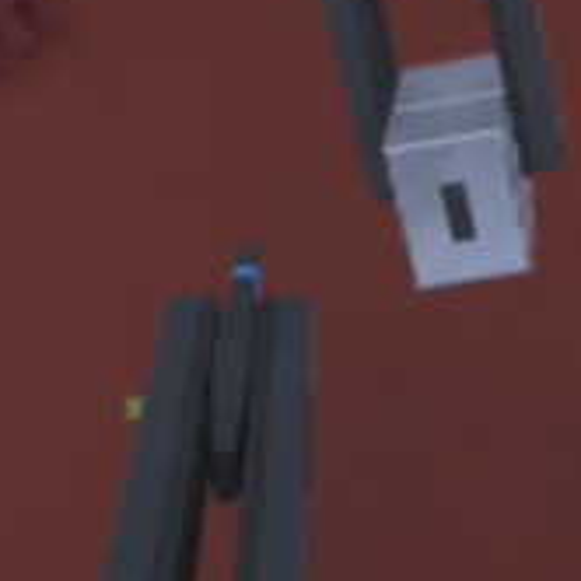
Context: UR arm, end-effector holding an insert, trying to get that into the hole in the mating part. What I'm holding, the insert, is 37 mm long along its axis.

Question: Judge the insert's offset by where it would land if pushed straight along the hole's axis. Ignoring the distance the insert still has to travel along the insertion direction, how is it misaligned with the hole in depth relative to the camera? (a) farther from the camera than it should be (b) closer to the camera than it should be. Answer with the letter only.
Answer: a

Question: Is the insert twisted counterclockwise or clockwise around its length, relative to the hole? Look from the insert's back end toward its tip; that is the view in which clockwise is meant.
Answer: clockwise

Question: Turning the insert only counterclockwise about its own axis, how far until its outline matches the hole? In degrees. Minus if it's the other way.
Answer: 14

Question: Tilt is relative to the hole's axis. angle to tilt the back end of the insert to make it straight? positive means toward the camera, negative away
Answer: -4°
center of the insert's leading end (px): (249, 270)
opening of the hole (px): (458, 212)
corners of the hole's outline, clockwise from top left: (439, 185), (464, 180), (477, 239), (452, 243)
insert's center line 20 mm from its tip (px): (236, 370)
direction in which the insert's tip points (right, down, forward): [0.00, -0.20, 0.98]
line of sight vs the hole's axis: 25 degrees
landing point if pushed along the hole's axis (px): (255, 254)
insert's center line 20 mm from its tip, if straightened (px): (207, 375)
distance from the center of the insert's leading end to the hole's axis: 20.9 mm
